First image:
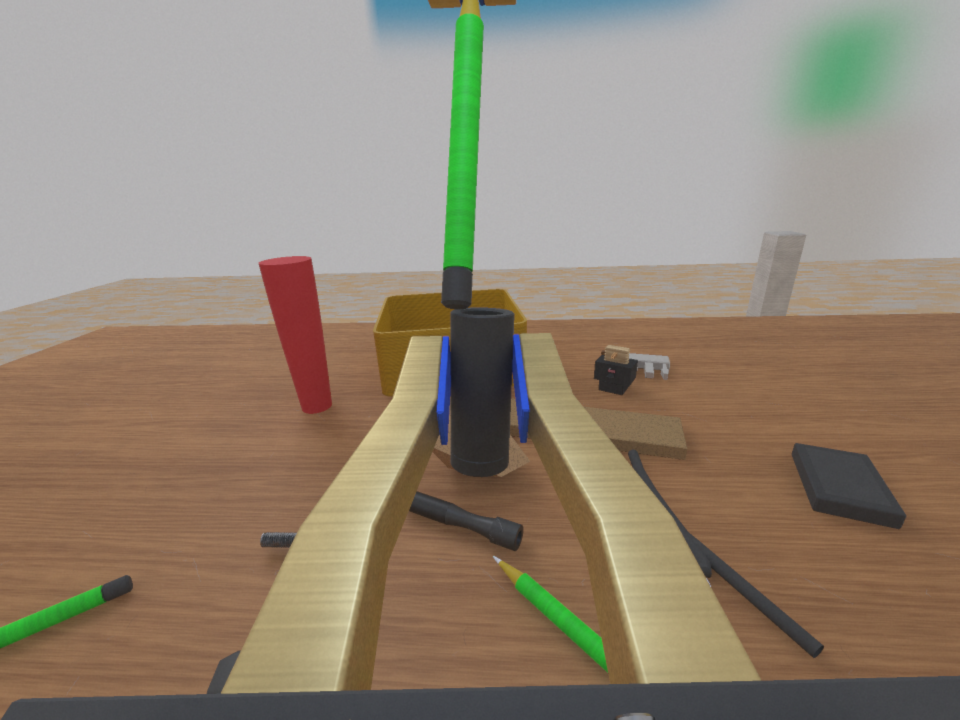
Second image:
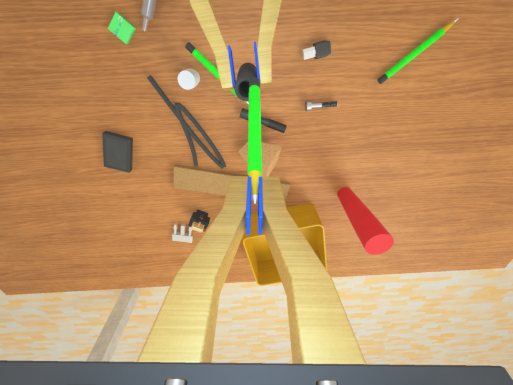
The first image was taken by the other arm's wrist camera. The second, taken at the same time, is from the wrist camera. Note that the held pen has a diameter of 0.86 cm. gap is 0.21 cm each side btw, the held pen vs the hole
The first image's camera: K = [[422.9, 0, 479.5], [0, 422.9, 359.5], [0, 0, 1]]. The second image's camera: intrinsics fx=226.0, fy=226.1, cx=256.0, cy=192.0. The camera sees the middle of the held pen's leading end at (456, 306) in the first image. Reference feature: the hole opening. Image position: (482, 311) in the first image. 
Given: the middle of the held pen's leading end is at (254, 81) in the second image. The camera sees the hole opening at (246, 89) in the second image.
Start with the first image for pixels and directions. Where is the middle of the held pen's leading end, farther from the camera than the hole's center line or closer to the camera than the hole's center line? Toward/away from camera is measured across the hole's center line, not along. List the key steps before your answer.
The first image: leading end at (456, 306), hole at (482, 311)
The second image: leading end at (254, 81), hole at (246, 89)
Let g be the gap along the axis, d the offset away from the first image's camera, and s the offset to the right in the first image
s ≈ -7.7 mm
In the first image it looks 1.2 mm out along the axis: 0.99 g + 0.14 d = 1.2
In the second image it looks -7.0 mm out along the axis: 0.29 g + 0.92 d + 0.27 s = -7.0
Solving: g = 2.1 mm, d = -6.0 mm
So: Closer

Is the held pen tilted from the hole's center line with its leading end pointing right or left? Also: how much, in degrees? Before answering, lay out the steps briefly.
Leading end at (456, 306)
50 mm back along its center line: (464, 141)
If it were straight, that would be at (456, 110)
The difference has a component of 6.1 px right
At about 3.64 px/mm, that's 6.1 / 3.64 = 1.7 mm
Its back end leans asin(1.7 / 50) = 2° that way, so its leading end points left
So: Left, 2°

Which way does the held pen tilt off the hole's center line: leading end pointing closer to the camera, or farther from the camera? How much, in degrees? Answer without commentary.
Closer, 20°
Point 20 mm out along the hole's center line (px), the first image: (483, 242)
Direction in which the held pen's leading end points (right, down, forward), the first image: [-0.04, 0.99, -0.10]
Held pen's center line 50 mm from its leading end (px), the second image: (254, 128)
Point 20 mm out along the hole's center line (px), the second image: (245, 97)
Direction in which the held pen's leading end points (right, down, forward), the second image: [-0.01, -0.88, 0.48]
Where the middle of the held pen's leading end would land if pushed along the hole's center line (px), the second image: (254, 80)
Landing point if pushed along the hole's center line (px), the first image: (456, 314)

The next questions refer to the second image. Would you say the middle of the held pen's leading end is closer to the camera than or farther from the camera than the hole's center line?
Closer

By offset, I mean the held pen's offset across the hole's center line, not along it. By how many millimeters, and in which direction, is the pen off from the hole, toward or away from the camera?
7.6 mm toward the camera
